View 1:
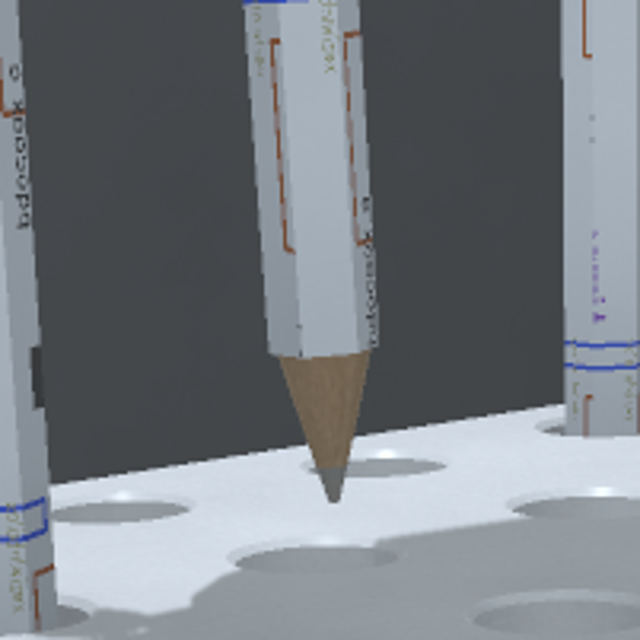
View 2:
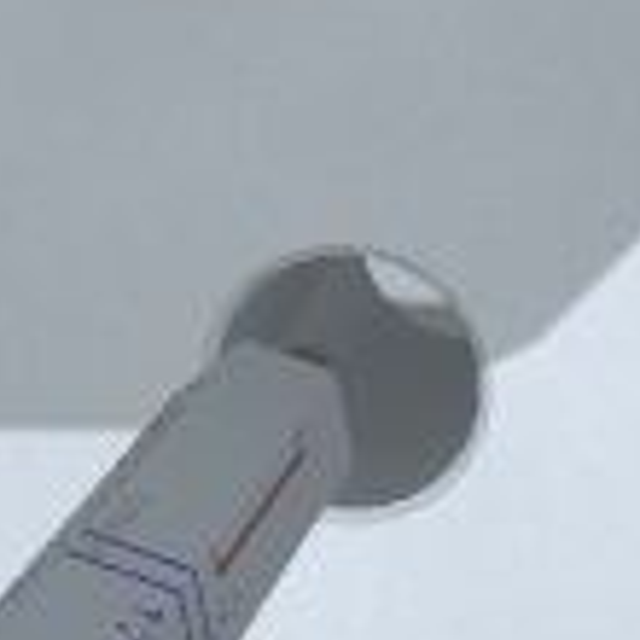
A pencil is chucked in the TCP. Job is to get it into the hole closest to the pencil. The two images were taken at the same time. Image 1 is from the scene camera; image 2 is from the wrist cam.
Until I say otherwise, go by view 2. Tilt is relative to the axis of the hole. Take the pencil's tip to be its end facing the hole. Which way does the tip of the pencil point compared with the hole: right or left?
Left
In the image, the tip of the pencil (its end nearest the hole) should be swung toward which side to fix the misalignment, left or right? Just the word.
right
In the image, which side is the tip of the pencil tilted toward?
Left
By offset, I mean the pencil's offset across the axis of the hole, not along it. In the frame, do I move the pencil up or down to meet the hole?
down
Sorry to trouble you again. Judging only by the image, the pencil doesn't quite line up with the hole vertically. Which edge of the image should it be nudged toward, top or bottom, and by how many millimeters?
Bottom, 3.8 mm
